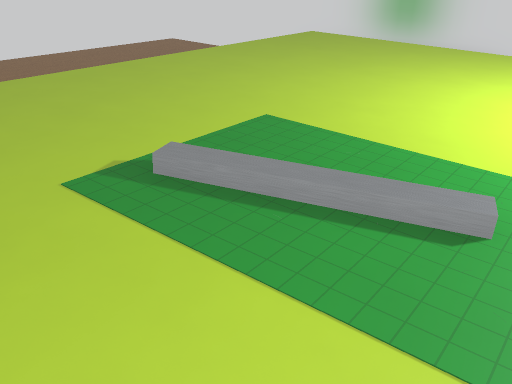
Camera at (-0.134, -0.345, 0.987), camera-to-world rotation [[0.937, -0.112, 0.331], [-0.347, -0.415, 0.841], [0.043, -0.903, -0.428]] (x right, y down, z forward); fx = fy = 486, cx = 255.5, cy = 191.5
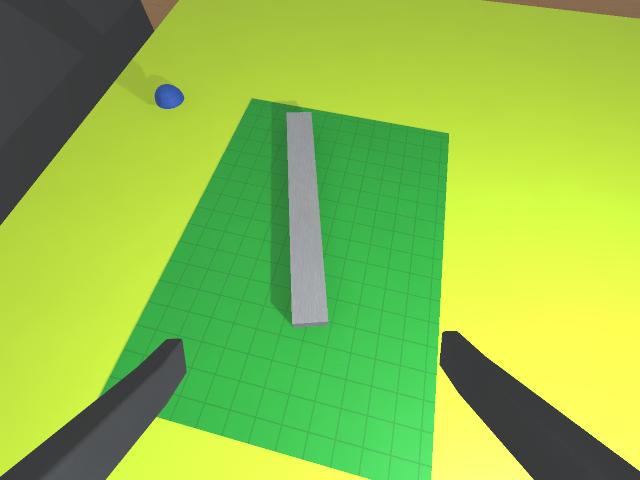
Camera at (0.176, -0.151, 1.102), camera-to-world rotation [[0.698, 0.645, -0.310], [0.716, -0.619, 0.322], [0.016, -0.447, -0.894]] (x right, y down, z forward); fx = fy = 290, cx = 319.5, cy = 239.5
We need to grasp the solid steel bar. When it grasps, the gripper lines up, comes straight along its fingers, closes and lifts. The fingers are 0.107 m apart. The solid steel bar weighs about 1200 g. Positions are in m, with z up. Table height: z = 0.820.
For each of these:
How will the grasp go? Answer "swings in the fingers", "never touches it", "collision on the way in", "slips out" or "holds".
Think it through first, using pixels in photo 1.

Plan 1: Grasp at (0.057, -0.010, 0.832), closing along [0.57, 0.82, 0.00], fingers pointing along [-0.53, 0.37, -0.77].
Open fingertips: (312, 192) and (329, 146)
Their height above the table: 0.012 m
Way in: clear.
The fingers overlap it by 0.015 m from their tips.
Width at the pads: 0.032 m
Once gripped, the pads press on it head-on.
Weight: about 1200 g
Center of mass: (311, 184)
The pads can hold that.
Answer: holds
